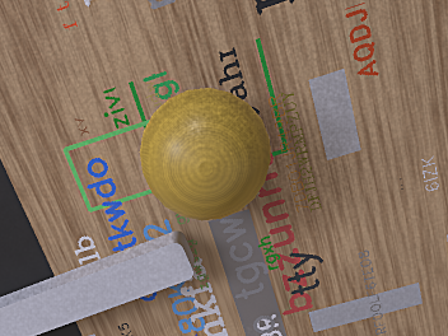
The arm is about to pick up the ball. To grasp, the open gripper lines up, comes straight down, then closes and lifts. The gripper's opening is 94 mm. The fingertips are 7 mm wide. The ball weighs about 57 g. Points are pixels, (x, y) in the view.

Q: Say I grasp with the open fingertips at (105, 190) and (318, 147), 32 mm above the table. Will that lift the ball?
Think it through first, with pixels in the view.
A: Way in: clear.
The fingers overlap it by 24 mm from their tips.
Width at the pads: 54 mm
Once gripped, the pads press on it about 15° from head-on.
Weight: about 57 g
Center of mass: (205, 155), 6 mm horizontally from the middle of where it's gripped
The pads can hold that.
Answer: Yes
